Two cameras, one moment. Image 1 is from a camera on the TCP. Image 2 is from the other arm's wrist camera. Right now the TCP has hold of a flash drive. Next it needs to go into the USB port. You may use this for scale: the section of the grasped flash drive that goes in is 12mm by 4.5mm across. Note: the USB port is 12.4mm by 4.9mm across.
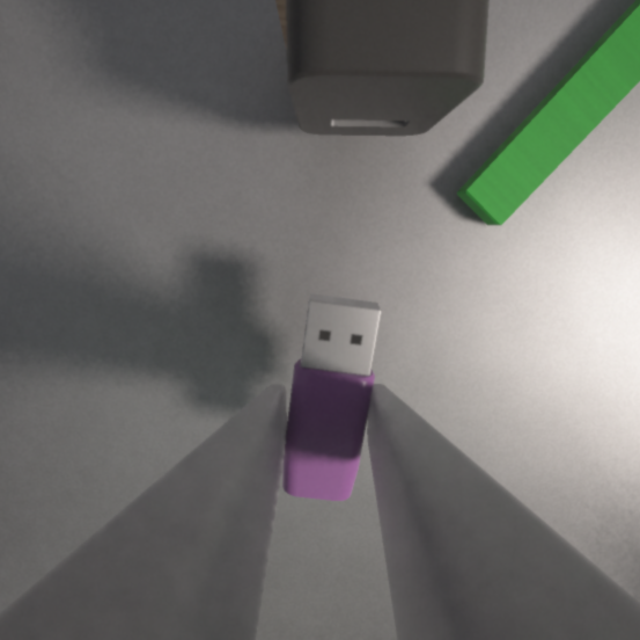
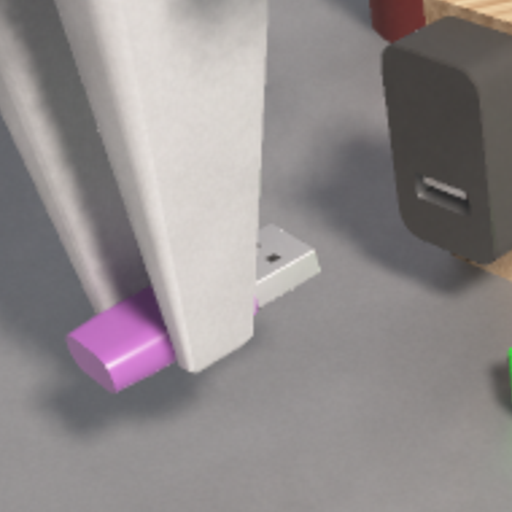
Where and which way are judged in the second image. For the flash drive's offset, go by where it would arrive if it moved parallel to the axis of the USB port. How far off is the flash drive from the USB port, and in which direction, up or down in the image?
4.7 mm up

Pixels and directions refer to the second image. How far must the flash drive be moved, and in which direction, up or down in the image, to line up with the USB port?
4.7 mm down

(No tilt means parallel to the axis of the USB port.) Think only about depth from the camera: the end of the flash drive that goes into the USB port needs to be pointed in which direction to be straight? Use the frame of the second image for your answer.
Away from the camera

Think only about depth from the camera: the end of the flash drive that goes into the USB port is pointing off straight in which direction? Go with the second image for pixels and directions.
Toward the camera

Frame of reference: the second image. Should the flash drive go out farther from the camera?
No

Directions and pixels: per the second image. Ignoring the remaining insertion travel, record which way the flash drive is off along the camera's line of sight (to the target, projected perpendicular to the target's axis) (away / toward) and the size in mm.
Away, 1.2 mm
